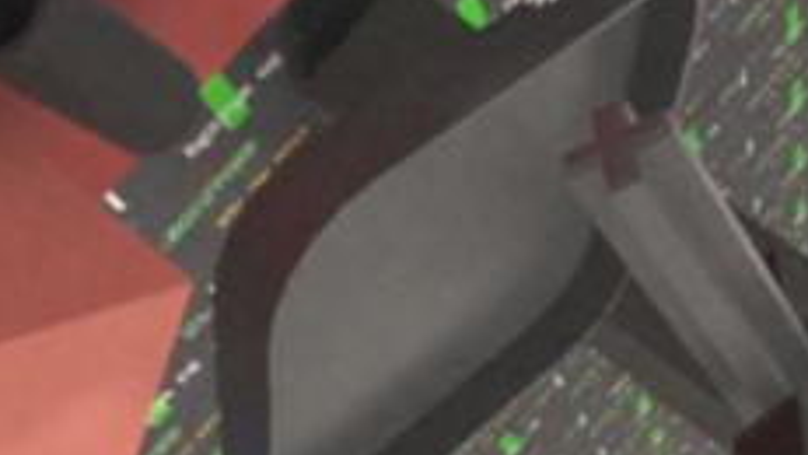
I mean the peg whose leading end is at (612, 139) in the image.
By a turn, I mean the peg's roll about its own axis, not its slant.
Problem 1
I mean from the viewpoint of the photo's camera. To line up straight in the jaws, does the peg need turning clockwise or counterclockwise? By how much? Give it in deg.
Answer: Clockwise, 4 deg
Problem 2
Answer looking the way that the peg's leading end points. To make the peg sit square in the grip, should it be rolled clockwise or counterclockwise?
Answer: Counterclockwise
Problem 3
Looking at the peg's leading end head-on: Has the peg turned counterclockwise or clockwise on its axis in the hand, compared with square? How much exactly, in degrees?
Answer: Counterclockwise, 4 deg
